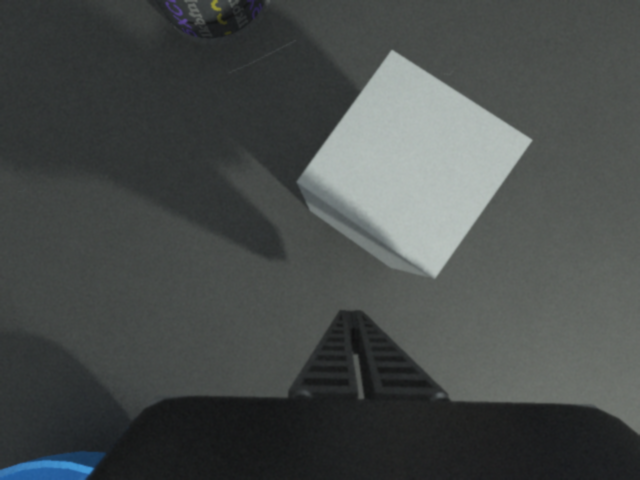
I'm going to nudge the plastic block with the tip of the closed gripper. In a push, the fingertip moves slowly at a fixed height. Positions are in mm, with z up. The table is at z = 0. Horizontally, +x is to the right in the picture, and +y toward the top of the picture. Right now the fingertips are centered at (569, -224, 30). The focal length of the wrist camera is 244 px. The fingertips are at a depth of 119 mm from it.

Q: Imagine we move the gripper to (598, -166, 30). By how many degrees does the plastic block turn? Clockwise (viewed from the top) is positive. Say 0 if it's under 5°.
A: -30

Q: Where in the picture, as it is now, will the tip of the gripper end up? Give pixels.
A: (409, 204)

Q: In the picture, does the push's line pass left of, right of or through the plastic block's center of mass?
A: Right of it
